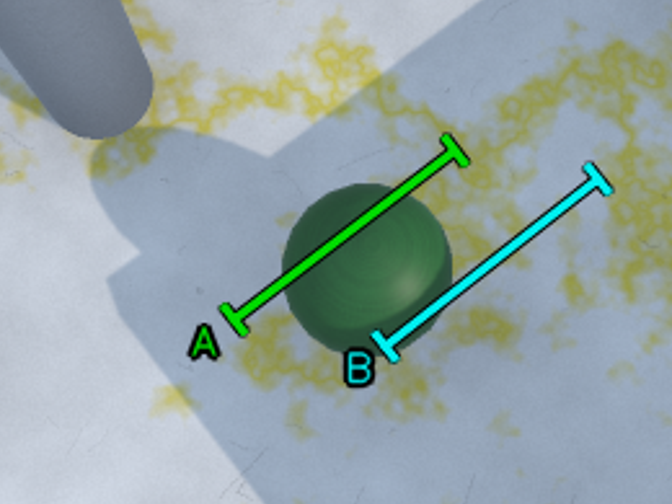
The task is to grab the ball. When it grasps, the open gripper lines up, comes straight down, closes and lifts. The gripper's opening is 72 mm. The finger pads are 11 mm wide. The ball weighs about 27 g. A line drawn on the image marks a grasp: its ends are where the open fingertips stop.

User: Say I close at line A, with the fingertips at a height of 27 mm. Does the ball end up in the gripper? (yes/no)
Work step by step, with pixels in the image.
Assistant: Open fingertips: (234, 319) and (454, 150)
Way in: clear.
The fingers overlap it by 17 mm from their tips.
Width at the pads: 41 mm
Once gripped, the pads press on it about 20° from head-on.
Weight: about 27 g
Center of mass: (366, 272), 10 mm horizontally from the middle of where it's gripped
The pads can hold that.
Answer: yes
